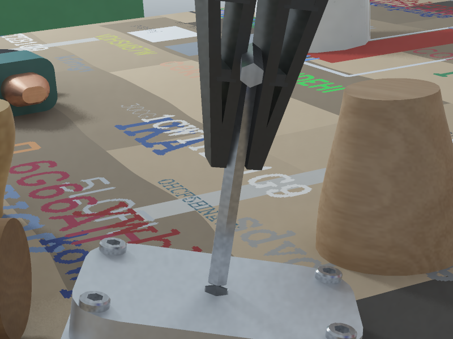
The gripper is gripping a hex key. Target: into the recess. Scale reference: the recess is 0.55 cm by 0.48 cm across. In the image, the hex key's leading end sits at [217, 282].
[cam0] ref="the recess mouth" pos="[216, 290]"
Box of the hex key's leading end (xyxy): [207, 277, 226, 286]
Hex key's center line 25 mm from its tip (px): [232, 178]
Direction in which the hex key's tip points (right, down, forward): [-0.14, 0.94, 0.32]
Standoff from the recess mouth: 1.0 mm
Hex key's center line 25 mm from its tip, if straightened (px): [232, 177]
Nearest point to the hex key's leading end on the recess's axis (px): [217, 286]
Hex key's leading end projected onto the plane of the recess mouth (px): [216, 286]

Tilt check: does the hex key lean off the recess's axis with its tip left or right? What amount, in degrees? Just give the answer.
0°

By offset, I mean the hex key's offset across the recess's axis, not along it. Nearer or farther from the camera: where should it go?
nearer
